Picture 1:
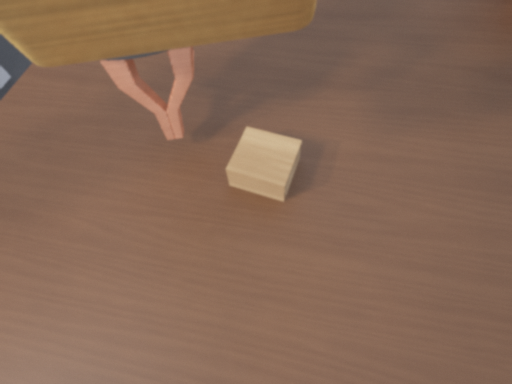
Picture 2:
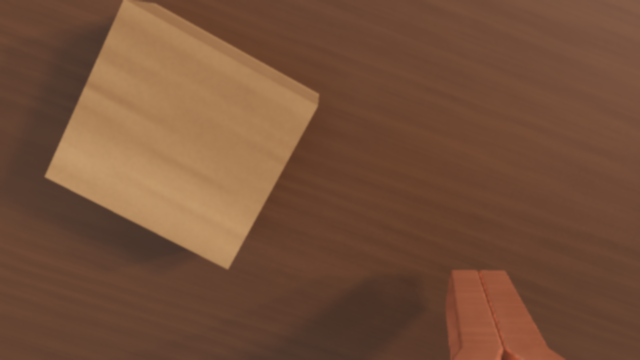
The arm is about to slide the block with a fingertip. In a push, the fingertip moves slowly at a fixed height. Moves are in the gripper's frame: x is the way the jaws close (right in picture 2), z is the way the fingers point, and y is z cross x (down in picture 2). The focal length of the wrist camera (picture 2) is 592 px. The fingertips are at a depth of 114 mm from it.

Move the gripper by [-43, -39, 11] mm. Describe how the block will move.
It slides, and turns counterclockwise by about 35° (seen from above).

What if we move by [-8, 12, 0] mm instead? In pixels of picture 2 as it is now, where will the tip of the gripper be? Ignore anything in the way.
[427, 336]
